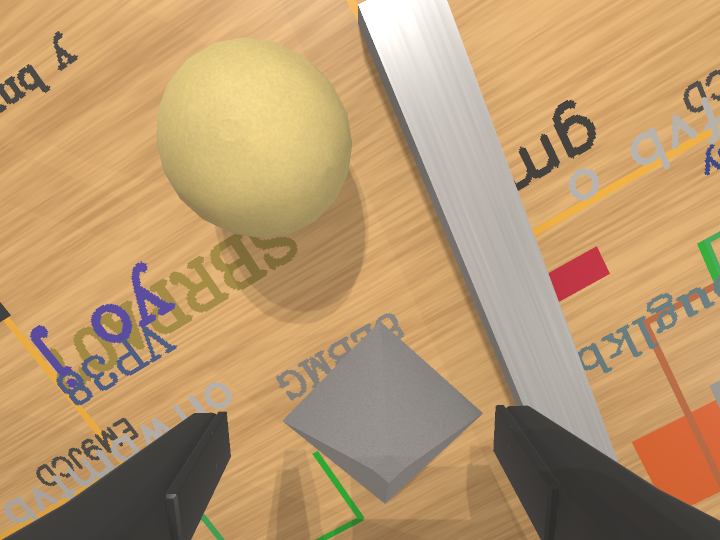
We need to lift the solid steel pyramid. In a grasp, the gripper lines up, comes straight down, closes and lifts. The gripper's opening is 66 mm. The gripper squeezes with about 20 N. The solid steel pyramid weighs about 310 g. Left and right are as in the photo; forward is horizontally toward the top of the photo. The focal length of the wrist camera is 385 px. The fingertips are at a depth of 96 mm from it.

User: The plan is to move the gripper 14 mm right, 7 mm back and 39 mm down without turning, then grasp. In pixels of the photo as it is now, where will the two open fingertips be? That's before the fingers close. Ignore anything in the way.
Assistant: (305, 383) and (491, 379)

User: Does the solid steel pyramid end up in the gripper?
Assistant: No

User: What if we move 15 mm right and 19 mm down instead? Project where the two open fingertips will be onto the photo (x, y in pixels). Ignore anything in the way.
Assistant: (300, 394) and (520, 389)

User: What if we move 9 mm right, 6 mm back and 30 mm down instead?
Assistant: (287, 395) and (487, 391)

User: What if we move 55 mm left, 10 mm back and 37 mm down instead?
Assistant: (106, 394) and (296, 390)

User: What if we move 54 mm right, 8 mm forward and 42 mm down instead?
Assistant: (419, 339) and (606, 335)

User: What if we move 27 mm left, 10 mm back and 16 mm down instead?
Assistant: (156, 432) and (380, 427)

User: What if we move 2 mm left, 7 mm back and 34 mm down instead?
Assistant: (258, 391) and (452, 386)

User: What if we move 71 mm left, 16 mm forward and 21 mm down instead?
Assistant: (9, 342) and (233, 337)
